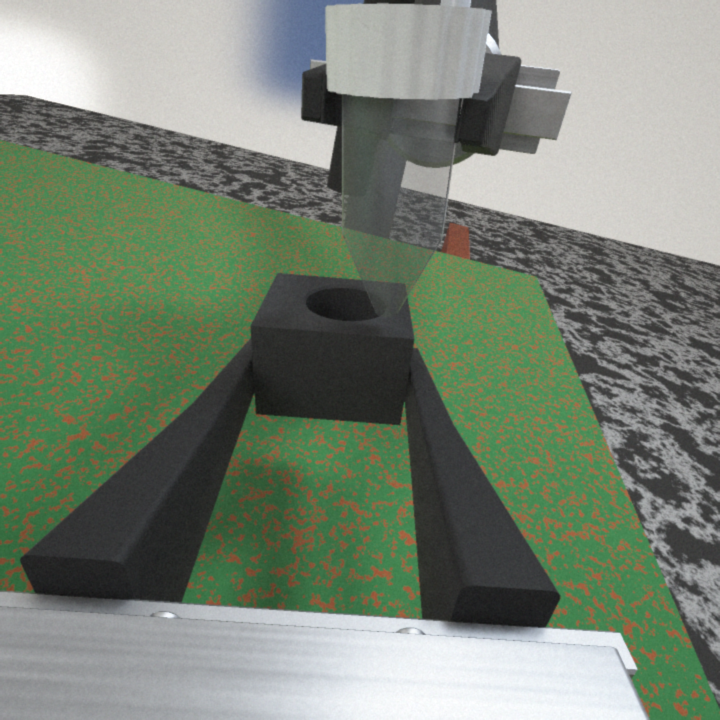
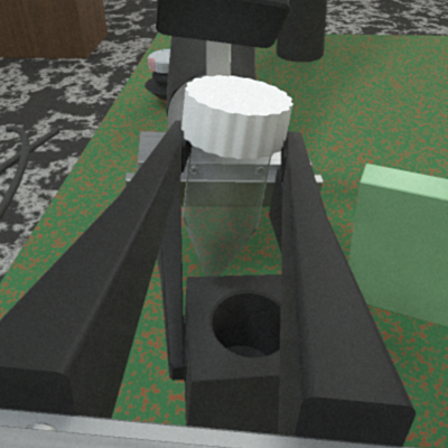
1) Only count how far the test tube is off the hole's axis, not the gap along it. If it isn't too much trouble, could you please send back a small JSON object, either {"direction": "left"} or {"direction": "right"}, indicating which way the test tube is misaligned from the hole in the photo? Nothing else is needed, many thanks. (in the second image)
{"direction": "left"}
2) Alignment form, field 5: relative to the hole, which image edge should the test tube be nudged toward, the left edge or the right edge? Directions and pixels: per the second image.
Right edge
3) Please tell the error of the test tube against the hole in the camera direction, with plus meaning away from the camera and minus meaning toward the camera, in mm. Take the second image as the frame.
+14.6 mm
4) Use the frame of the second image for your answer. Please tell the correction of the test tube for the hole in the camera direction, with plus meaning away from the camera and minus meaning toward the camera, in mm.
-14.6 mm
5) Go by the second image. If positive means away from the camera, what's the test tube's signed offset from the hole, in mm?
+14.6 mm
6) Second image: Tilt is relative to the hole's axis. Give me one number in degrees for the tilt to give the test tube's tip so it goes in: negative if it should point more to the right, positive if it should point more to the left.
-2°
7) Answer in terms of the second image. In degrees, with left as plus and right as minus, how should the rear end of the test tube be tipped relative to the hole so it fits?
+2°
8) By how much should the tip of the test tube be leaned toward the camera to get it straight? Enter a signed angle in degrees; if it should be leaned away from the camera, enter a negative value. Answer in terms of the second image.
-5°
